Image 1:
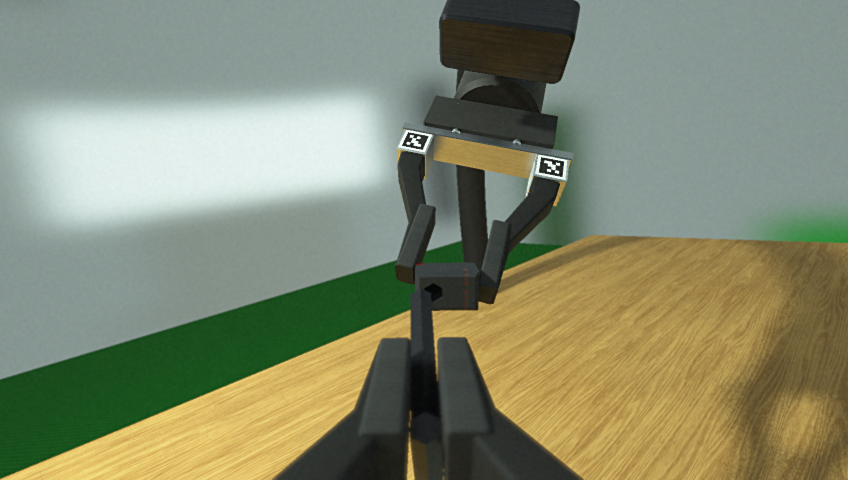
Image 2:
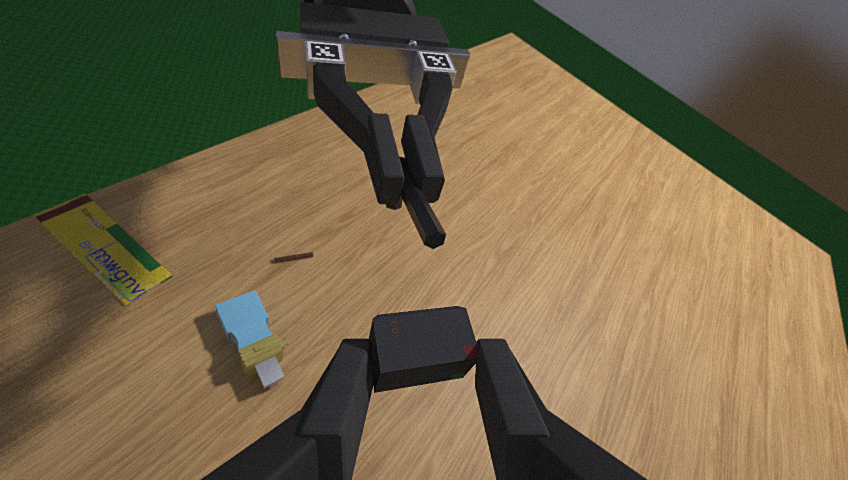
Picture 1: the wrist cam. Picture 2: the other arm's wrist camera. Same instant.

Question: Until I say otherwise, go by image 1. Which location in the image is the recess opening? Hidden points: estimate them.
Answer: [433, 293]

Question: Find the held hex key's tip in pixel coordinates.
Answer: [421, 297]

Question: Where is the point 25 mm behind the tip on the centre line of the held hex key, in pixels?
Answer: [422, 350]

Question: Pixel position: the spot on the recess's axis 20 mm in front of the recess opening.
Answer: [435, 311]

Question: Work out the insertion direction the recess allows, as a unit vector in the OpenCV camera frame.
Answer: [-0.01, -0.20, 0.98]

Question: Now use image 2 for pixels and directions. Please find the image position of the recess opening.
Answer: [432, 318]

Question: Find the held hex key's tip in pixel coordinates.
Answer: [435, 240]

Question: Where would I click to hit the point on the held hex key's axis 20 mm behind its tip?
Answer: [418, 207]

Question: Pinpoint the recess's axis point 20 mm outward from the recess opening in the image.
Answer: [419, 261]

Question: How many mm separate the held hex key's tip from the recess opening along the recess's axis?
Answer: 23.2 mm

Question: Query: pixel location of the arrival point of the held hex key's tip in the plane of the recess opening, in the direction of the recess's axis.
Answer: [454, 306]

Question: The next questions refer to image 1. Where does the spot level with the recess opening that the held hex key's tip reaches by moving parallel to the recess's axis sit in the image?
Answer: [421, 277]

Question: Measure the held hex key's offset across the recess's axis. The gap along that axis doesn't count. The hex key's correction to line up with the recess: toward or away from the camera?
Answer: Away

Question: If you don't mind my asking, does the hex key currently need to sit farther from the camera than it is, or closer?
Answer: farther

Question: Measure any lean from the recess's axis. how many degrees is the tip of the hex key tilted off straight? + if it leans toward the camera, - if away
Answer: +18°

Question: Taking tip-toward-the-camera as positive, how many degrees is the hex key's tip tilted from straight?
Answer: 18 degrees

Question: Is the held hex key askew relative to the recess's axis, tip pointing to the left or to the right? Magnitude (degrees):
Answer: 1 deg left

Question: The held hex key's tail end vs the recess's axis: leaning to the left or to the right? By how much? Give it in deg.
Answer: 1 deg right
